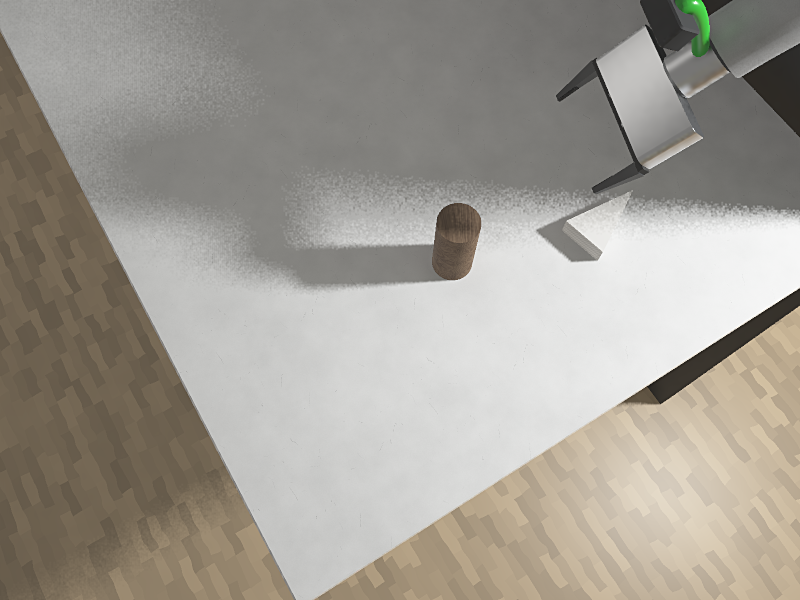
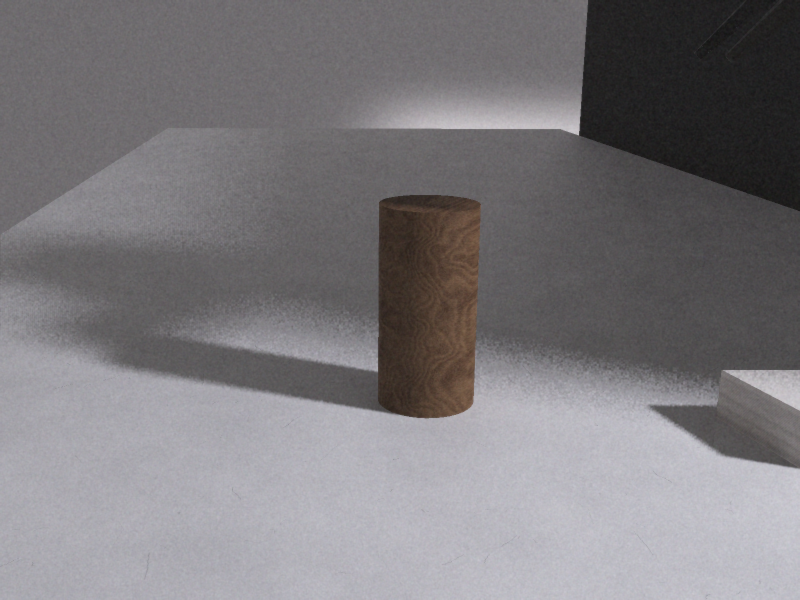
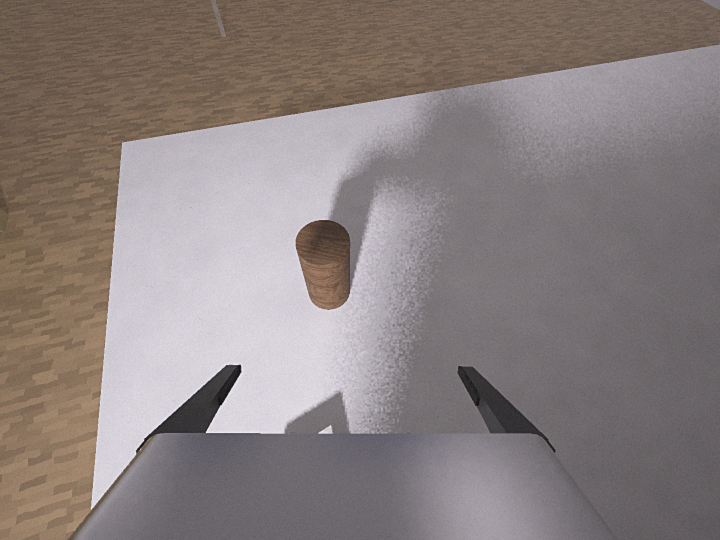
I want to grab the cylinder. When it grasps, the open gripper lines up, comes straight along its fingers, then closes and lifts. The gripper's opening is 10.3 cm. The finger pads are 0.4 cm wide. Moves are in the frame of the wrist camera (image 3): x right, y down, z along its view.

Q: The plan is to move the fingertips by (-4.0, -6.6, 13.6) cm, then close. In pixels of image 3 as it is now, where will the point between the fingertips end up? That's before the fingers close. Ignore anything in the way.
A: (311, 249)

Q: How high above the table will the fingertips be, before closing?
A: 7.6 cm

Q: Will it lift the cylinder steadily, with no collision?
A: Yes
